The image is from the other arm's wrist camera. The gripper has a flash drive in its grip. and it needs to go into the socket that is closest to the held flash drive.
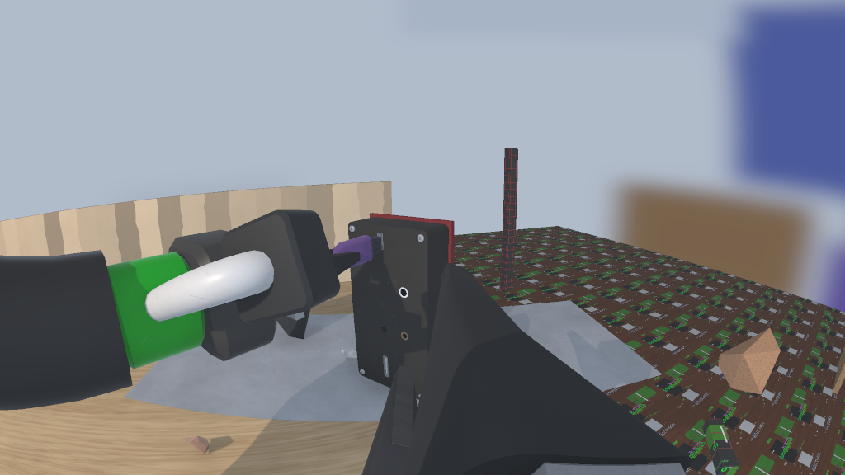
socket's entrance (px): x=380, y=241
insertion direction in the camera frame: [0.55, -0.18, 0.82]
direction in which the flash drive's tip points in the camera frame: [0.62, -0.22, 0.76]
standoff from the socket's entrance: 1.8 mm
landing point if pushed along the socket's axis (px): x=381, y=243
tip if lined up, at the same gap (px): x=378, y=241
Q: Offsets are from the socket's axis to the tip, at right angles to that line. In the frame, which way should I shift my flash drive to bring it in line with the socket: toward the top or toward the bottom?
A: top
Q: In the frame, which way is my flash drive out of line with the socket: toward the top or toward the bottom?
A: bottom
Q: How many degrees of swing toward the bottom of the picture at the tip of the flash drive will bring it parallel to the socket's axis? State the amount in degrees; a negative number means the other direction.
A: 1
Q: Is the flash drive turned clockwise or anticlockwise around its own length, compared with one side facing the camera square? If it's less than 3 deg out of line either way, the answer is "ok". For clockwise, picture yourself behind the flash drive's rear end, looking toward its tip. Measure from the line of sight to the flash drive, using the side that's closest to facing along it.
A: clockwise
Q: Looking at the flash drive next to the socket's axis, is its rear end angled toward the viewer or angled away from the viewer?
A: away
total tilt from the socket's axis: 6 deg
